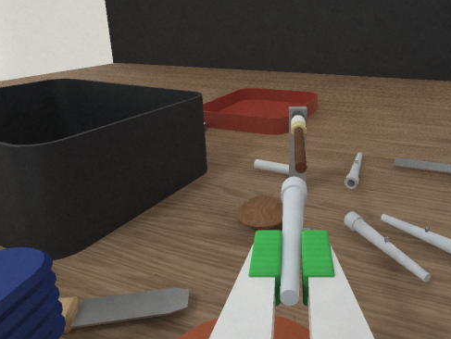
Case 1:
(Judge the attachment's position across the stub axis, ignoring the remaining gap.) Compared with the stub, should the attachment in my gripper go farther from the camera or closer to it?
It should go farther from the camera.

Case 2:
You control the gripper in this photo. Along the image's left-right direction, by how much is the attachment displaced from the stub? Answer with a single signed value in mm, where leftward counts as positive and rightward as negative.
+3 mm

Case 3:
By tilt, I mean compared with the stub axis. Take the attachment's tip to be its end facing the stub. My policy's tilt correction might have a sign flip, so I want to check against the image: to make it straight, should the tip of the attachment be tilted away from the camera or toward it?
The tip should be tilted toward the camera.

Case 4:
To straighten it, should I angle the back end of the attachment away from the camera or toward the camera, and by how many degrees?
Away from the camera, 2 degrees
